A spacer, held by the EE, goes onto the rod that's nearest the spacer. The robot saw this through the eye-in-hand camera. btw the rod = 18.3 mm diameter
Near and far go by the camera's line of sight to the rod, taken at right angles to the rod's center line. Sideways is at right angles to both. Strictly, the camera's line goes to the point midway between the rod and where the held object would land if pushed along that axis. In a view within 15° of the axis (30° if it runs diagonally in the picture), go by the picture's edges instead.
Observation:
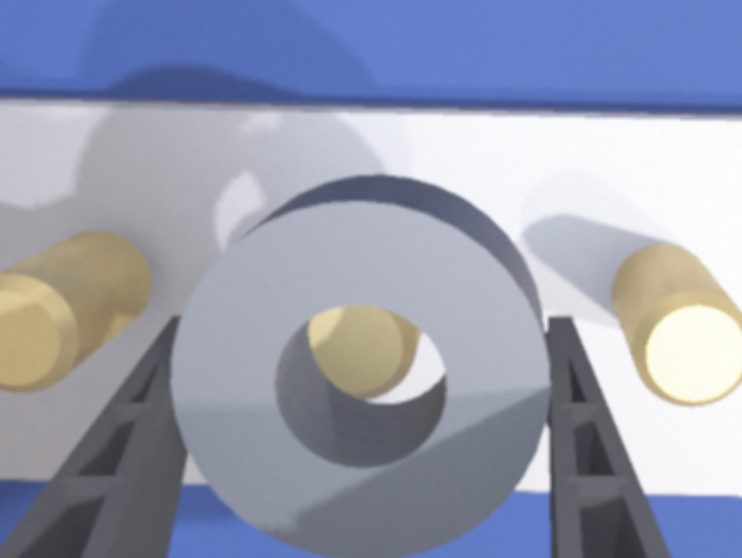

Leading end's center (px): [382, 333]
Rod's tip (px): [353, 346]
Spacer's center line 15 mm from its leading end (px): [367, 370]
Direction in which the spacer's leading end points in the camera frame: [0.00, -0.20, 0.98]
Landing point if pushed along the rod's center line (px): [389, 317]
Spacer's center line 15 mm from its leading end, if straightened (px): [367, 370]
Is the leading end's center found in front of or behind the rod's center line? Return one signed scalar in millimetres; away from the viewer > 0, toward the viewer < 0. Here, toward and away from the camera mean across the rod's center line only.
-6.2
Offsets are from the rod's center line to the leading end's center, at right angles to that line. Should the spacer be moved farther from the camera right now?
Yes
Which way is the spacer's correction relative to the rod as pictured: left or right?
Left
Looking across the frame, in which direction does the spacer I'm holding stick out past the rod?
To the right.
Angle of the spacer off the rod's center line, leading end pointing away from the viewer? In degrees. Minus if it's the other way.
0
